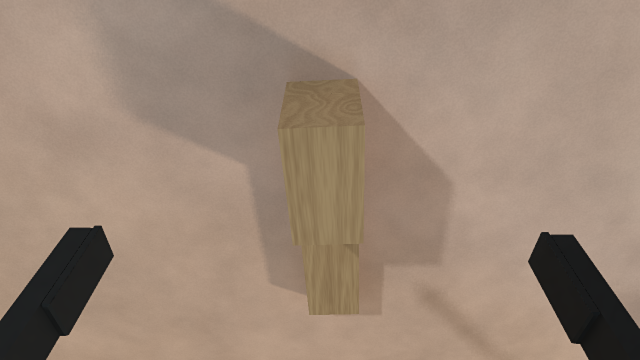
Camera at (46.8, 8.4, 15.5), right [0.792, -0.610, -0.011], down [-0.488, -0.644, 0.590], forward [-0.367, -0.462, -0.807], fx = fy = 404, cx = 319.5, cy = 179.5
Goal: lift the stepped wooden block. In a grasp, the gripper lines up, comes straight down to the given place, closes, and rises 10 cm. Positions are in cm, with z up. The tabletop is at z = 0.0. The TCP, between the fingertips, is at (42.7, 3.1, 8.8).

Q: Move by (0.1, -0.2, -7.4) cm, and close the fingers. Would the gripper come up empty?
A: No.

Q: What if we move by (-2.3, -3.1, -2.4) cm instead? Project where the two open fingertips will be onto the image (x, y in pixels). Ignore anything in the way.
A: (178, 271) and (470, 276)

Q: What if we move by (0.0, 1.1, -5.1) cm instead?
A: (147, 107) and (454, 111)

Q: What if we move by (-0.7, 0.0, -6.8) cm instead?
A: (176, 119) and (439, 123)
